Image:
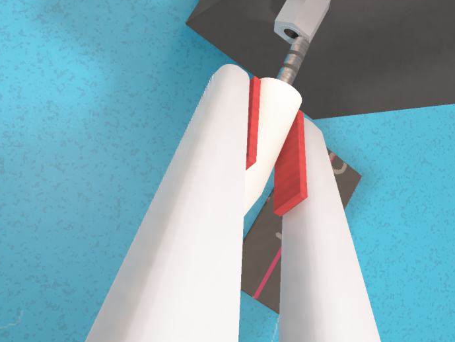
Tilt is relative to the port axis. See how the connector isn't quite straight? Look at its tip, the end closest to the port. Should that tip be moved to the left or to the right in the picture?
Right

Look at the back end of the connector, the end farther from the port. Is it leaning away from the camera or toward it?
Toward it

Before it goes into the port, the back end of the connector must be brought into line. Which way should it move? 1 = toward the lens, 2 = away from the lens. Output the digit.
2

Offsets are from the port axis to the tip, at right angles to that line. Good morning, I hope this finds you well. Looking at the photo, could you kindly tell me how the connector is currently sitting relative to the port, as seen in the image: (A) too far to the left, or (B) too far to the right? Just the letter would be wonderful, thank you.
B

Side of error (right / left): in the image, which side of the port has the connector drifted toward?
Right
